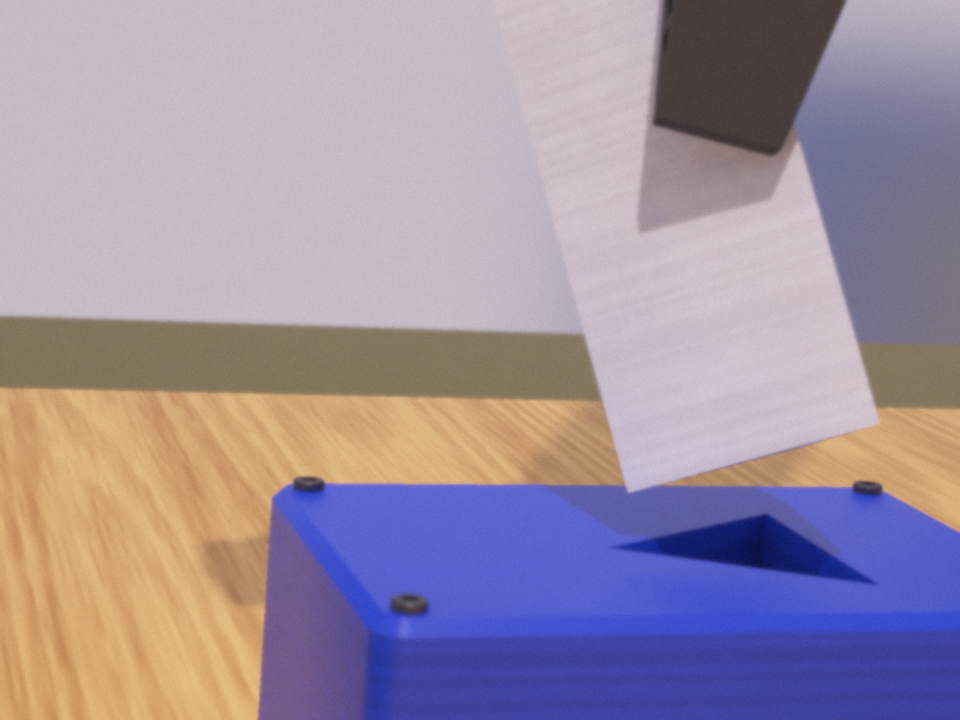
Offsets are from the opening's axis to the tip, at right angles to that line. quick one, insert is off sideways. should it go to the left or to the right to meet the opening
to the left

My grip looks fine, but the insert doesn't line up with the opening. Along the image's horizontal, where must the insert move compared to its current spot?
To the left of it.

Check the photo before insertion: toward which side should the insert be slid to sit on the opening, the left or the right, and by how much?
The left, 1.4 mm

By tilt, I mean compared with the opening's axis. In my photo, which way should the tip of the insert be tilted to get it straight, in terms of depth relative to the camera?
Away from the camera

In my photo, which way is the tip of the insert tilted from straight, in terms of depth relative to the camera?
Toward the camera

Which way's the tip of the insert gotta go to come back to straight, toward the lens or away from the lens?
Away

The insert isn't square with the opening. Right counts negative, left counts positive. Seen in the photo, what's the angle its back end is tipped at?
22°

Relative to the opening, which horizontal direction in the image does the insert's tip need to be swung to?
Left

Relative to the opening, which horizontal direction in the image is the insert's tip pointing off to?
Right
